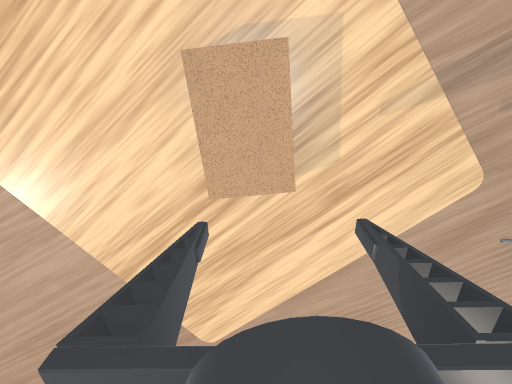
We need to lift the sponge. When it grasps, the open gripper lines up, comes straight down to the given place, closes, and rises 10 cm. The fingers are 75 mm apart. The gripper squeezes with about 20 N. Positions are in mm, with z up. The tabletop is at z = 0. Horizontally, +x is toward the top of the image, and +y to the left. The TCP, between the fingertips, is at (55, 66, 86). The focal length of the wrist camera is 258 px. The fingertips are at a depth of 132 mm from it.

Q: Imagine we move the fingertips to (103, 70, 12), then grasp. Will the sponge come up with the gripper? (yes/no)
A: no

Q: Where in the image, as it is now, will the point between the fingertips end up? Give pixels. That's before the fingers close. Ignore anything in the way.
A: (270, 112)

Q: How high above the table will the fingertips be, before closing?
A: 12 mm
